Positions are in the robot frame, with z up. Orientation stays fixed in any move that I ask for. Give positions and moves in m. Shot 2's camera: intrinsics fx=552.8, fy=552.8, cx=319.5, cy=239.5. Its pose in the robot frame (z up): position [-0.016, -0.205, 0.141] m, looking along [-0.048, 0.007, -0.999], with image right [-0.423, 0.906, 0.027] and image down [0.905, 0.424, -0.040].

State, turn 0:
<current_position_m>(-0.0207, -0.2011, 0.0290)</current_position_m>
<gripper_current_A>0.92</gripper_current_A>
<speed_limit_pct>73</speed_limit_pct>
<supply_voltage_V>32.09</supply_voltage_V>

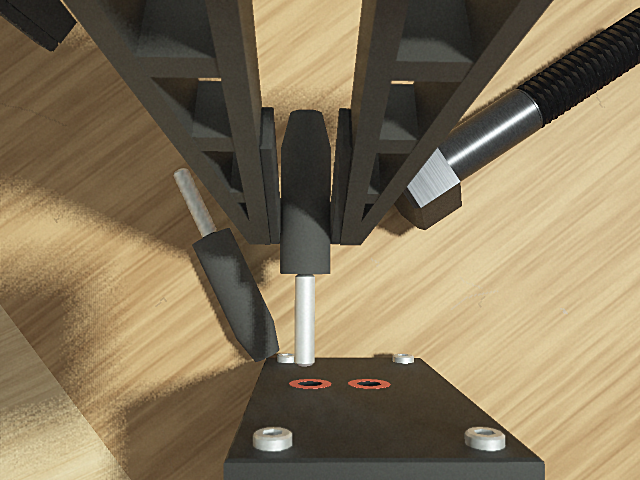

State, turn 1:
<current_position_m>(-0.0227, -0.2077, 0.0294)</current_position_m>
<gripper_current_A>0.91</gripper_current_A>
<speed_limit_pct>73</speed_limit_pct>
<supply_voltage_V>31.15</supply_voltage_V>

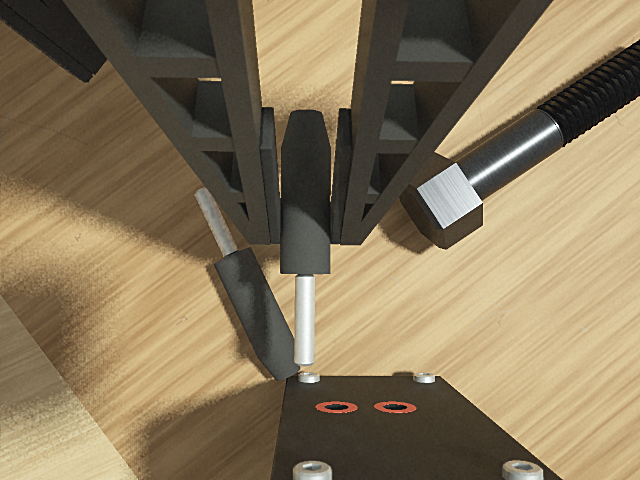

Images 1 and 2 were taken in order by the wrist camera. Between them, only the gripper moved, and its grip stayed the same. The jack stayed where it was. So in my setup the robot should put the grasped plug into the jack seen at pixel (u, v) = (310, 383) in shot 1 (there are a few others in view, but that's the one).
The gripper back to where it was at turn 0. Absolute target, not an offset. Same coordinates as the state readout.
(-0.0207, -0.2011, 0.0290)
